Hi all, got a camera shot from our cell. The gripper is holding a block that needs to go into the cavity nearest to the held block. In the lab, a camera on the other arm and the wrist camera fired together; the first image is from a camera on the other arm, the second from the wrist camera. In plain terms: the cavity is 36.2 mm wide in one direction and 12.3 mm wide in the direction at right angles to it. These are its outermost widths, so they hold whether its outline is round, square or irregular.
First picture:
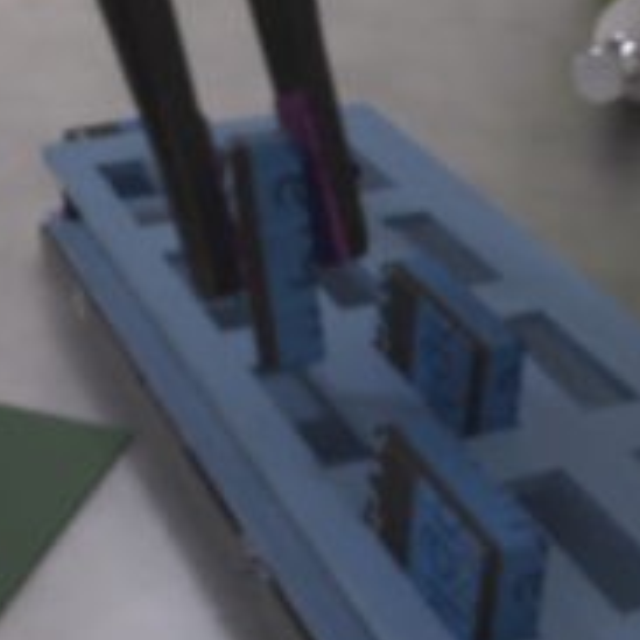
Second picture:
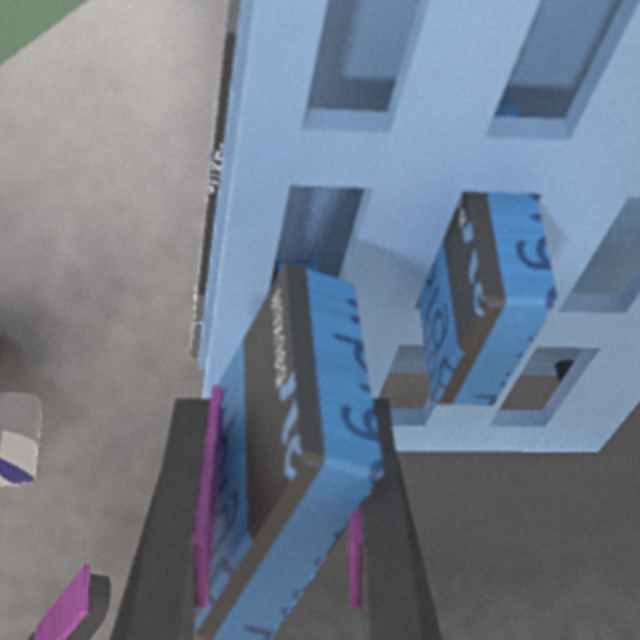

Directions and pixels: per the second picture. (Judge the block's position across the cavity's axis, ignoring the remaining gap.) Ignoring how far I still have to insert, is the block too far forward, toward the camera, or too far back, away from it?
It's too far back.

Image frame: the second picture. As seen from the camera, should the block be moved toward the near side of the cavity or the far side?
near

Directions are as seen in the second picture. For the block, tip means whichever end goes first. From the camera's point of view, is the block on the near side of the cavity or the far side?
The far side.

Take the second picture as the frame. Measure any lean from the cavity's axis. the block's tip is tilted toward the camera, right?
no

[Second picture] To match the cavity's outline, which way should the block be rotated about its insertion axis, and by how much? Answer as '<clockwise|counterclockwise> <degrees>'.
counterclockwise 19

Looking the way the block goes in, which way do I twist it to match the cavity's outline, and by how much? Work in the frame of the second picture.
Counterclockwise, 19°

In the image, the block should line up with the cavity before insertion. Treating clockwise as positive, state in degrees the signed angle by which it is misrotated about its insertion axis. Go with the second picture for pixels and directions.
+19°

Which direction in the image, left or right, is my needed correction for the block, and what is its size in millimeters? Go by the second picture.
Right, 7.5 mm

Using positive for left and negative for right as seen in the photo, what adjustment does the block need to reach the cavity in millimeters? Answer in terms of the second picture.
-7.5 mm

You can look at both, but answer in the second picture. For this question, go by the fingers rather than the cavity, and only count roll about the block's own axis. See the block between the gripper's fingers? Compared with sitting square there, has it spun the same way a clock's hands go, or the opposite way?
It has spun the same way as a clock's hands, by 25°.

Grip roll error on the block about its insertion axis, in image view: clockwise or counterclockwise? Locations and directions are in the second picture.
clockwise

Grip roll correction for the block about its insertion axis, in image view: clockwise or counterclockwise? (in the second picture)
counterclockwise
